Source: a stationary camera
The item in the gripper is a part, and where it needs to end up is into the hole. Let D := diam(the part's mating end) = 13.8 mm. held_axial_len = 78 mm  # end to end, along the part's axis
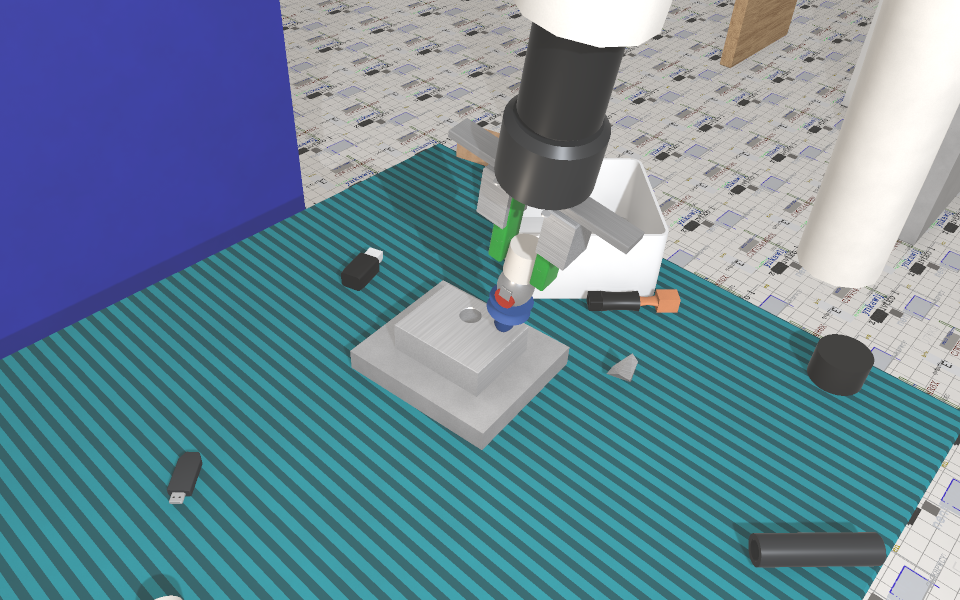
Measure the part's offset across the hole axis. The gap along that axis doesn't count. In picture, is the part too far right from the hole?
Yes
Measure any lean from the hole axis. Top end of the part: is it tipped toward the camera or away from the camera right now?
toward
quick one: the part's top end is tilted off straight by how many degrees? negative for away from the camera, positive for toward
+6°
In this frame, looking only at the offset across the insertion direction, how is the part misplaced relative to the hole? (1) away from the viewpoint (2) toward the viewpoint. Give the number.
2
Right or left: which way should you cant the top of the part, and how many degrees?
Left, 9 degrees
